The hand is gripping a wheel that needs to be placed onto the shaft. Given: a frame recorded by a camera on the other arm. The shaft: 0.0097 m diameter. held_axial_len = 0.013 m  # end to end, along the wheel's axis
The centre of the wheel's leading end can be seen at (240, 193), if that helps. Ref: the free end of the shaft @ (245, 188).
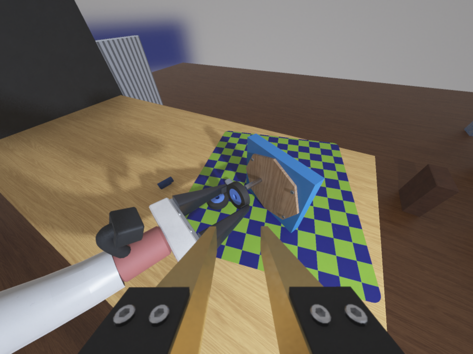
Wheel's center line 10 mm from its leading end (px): (236, 196)
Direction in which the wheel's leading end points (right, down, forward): [0.76, -0.38, 0.52]
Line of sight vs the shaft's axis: 67 deg
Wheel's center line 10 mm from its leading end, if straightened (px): (236, 196)
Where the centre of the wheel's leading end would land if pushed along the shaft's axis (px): (246, 190)
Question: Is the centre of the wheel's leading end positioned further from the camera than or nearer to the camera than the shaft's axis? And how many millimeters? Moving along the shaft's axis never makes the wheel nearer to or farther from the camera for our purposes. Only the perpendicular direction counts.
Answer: Unclear from this view: probably between 9.0 mm nearer and 10.0 mm further. I'd look again from closer, or from another side.
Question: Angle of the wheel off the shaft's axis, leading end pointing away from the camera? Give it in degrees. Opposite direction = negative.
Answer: 9
